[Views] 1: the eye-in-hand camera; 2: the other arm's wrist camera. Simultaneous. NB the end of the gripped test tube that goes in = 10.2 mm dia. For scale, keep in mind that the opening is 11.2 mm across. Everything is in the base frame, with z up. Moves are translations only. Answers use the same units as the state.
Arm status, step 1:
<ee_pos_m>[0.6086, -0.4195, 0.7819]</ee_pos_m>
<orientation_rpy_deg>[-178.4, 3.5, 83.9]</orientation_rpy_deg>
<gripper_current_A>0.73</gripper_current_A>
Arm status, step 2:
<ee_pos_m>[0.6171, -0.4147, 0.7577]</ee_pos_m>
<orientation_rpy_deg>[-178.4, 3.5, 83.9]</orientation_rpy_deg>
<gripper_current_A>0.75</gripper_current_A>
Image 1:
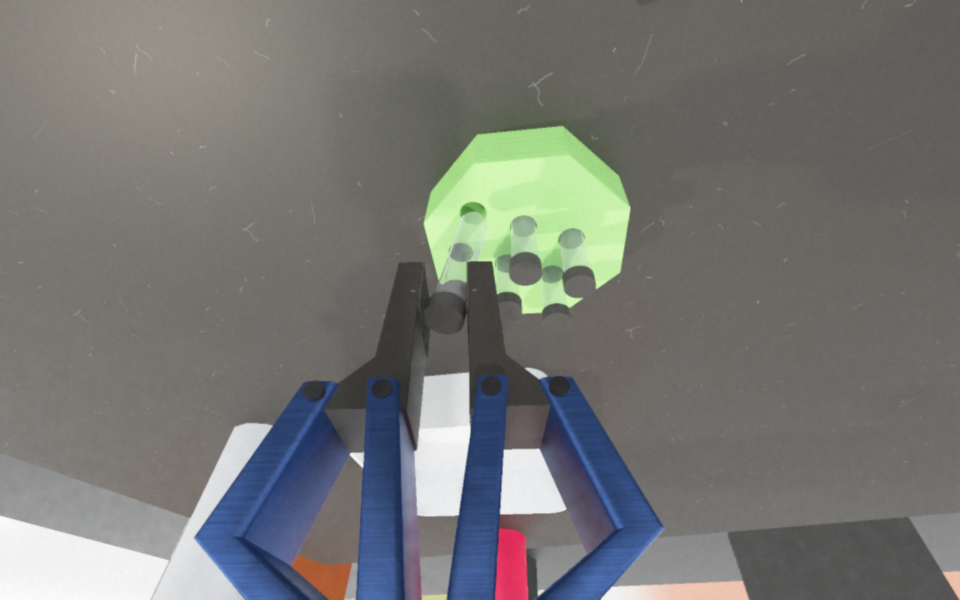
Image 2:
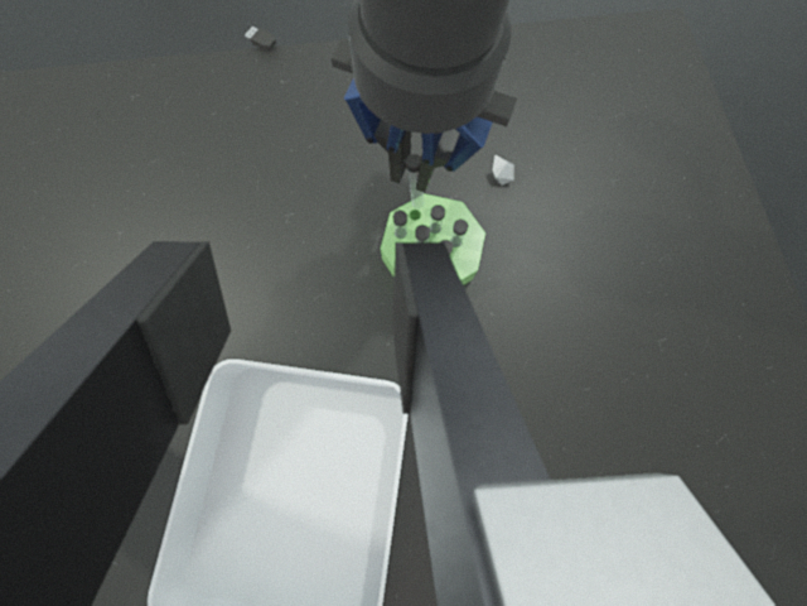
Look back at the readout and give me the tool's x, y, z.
[0.6171, -0.4147, 0.7577]
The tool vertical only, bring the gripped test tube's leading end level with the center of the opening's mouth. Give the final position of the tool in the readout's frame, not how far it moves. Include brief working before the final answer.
Now at [0.6171, -0.4147, 0.7577]
Move by [0.0000, 0.0000, -0.0120]
x: 0.6171 + 0.0000 = 0.6171
y: -0.4147 + 0.0000 = -0.4147
z: 0.7577 - 0.0120 = 0.7457
Final answer: [0.6171, -0.4147, 0.7457]
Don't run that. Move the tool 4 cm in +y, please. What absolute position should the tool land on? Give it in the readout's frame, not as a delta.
[0.6171, -0.3747, 0.7577]
